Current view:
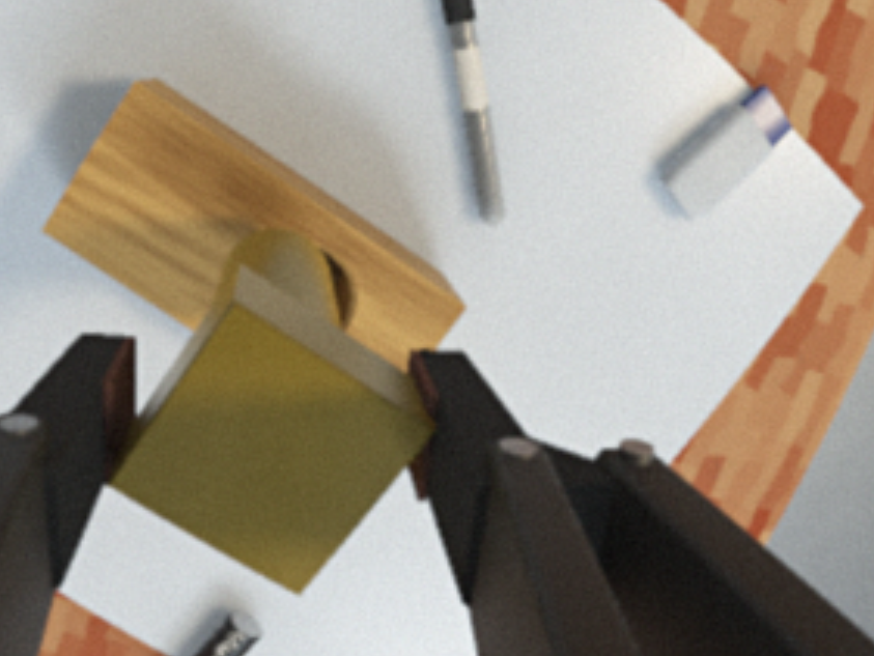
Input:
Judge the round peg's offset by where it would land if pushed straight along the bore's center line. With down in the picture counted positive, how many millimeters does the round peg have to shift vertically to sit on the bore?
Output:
9 mm

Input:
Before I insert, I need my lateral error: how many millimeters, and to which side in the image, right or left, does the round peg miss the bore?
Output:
6 mm, left
